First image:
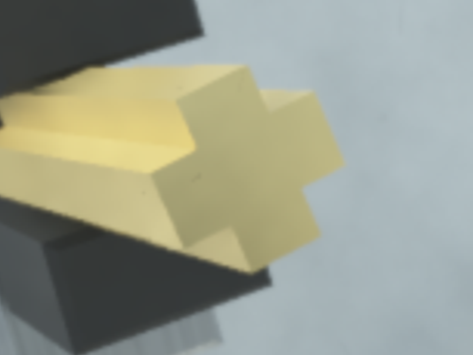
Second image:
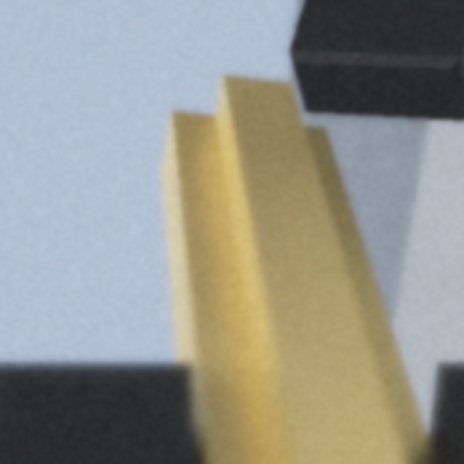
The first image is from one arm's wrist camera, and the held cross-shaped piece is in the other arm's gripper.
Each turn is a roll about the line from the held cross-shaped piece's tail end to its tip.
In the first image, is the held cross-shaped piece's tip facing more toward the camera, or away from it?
Toward
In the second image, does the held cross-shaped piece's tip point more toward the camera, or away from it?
Away
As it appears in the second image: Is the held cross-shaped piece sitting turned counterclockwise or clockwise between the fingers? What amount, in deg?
Clockwise, 8°
